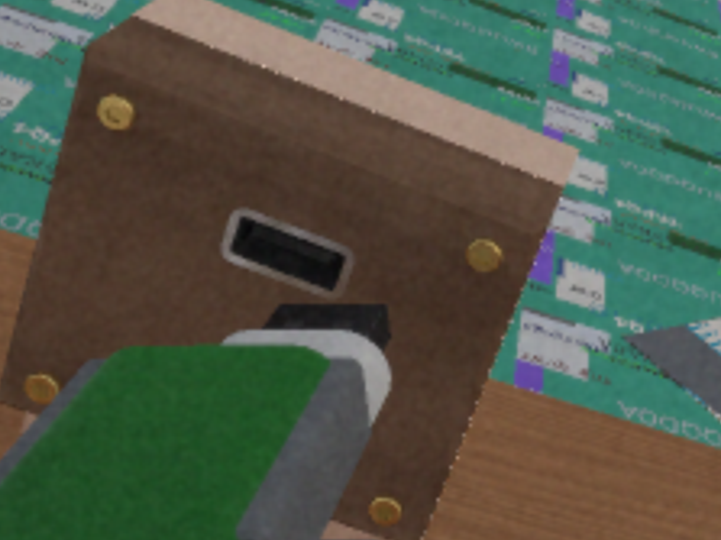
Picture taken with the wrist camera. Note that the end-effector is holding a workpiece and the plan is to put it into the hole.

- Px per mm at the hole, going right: 8.6
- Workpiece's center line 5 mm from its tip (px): (322, 340)
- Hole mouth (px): (287, 254)

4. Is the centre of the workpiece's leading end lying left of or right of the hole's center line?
Right

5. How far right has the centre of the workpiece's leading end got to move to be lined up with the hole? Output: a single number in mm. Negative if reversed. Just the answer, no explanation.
-8.0

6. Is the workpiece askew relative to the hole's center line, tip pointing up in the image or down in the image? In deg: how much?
0.0 deg

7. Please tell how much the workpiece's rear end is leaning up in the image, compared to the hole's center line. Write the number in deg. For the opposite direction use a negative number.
0.0
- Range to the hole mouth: 19.0 cm

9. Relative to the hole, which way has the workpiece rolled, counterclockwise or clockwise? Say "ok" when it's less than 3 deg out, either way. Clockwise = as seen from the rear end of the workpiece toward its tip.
Counterclockwise

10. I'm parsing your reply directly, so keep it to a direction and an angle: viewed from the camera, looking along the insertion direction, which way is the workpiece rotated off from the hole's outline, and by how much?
counterclockwise 23.7°
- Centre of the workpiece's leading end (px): (335, 320)
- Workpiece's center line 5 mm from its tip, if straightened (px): (322, 340)
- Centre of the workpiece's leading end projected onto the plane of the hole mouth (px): (360, 282)

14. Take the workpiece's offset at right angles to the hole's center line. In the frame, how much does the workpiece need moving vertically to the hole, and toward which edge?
3.6 mm, toward the top edge

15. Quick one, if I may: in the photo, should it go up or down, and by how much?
Up, 3.6 mm
